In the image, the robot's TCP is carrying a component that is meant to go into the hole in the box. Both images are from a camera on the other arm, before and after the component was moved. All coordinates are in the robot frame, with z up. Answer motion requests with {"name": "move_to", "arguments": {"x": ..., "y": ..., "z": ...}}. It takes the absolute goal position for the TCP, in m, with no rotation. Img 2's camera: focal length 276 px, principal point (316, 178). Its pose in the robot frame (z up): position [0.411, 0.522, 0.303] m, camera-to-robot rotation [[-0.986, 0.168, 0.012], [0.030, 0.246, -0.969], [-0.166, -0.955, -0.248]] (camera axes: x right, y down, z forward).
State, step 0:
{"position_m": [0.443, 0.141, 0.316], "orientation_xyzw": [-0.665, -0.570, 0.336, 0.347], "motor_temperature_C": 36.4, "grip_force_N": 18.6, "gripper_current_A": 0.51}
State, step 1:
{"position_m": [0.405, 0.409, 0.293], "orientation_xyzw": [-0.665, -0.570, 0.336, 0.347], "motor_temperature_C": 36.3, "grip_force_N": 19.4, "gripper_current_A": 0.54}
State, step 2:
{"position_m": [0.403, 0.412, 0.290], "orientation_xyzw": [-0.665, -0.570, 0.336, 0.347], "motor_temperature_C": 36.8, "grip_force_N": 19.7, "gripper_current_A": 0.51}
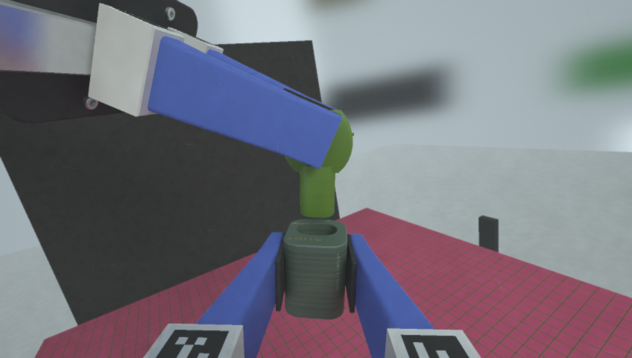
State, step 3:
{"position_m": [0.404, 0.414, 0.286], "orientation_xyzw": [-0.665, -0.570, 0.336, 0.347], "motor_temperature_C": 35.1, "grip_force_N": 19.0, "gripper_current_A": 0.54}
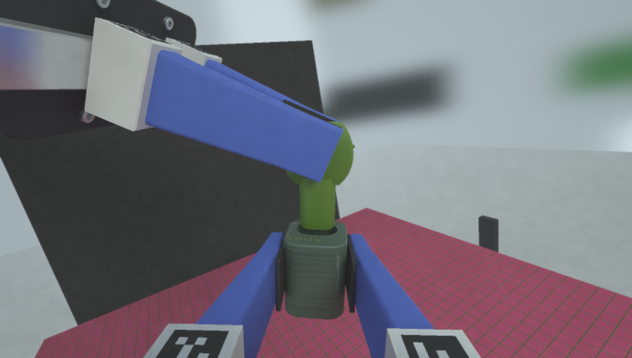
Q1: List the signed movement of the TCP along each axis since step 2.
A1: [0.001, 0.002, -0.004]
